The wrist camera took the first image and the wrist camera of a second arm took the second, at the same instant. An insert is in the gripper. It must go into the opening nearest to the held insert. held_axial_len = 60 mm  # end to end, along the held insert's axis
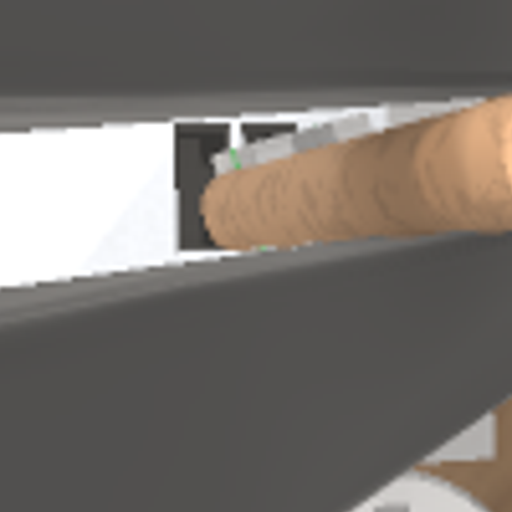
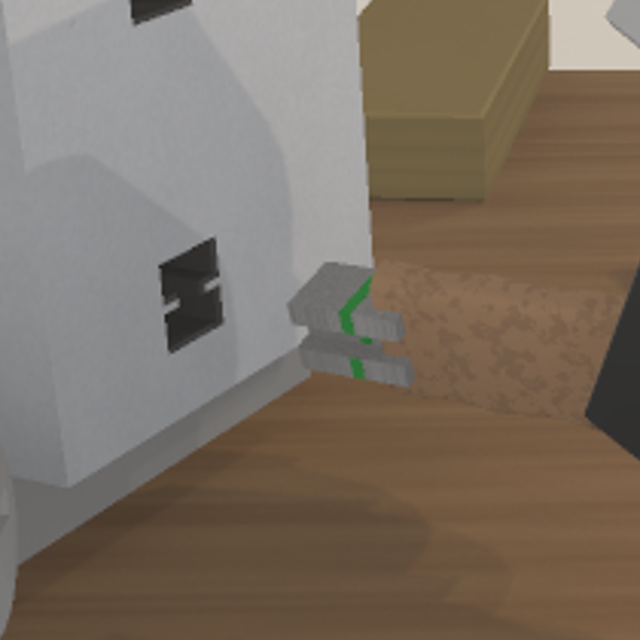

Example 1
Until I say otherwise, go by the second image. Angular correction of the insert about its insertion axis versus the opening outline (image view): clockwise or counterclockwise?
clockwise
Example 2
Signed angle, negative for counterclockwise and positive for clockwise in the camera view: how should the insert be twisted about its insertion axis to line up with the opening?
14.3°
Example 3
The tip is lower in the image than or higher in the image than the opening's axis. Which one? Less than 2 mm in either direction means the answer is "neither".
neither
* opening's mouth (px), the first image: [238, 186]
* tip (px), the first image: [279, 195]
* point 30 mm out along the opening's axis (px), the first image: [347, 167]
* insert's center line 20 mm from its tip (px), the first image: [362, 180]
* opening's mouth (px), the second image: [192, 295]
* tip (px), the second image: [313, 314]
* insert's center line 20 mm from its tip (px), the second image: [489, 343]
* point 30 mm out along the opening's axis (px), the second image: [444, 338]
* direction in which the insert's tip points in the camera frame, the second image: [-0.91, -0.18, 0.37]
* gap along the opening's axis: 15.6 mm
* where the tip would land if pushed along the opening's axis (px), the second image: [184, 292]
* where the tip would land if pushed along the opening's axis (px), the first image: [229, 202]
